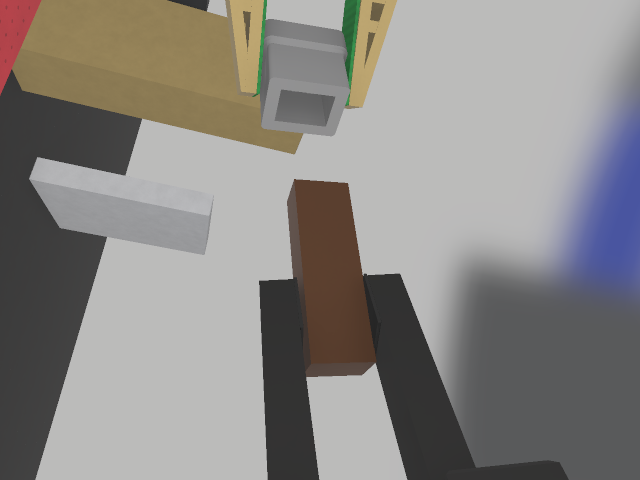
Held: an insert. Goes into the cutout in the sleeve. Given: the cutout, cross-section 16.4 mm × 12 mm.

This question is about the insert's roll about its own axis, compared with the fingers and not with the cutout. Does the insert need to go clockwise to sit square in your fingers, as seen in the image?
No
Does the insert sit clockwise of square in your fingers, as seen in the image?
Yes
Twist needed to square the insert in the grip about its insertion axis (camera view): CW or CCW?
CCW
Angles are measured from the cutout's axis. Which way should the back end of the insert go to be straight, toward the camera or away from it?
Toward the camera, by 4°.
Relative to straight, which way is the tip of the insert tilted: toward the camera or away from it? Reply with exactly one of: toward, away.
toward
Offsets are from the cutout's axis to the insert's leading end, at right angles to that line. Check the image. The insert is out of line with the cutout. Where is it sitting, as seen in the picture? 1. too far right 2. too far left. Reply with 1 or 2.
1
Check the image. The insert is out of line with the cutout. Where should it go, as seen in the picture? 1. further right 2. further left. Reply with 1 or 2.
2
